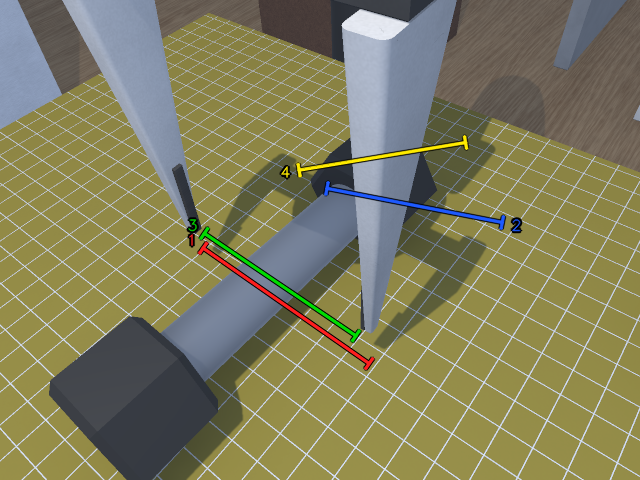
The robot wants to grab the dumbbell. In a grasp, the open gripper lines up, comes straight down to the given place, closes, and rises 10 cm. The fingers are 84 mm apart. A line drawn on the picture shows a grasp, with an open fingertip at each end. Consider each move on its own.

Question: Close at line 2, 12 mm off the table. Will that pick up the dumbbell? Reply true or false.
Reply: false

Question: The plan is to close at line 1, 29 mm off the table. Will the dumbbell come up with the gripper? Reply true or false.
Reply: false

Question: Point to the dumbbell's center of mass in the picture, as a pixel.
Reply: (272, 276)

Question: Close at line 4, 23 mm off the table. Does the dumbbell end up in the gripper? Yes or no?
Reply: No
